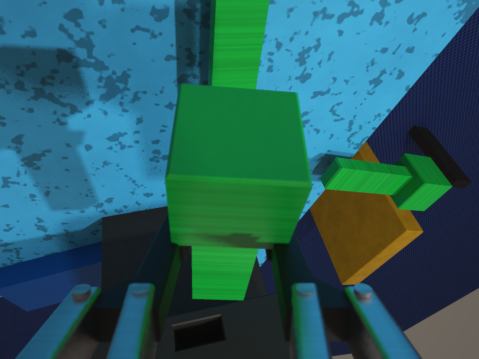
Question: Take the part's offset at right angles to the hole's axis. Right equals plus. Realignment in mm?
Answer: -14.9 mm

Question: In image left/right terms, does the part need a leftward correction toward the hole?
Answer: Yes

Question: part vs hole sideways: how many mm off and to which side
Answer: 14.9 mm, right

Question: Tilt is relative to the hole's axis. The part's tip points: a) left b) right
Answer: a

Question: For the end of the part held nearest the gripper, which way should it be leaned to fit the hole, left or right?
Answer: left

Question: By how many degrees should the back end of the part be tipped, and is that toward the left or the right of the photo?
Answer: 4°, toward the left.

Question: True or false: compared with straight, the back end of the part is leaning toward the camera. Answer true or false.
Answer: true

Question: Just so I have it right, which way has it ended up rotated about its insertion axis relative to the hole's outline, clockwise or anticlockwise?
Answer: Clockwise

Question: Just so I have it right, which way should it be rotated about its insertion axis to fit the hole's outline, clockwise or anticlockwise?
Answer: Anticlockwise

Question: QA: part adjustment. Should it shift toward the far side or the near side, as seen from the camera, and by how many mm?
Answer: Near side, 11.1 mm
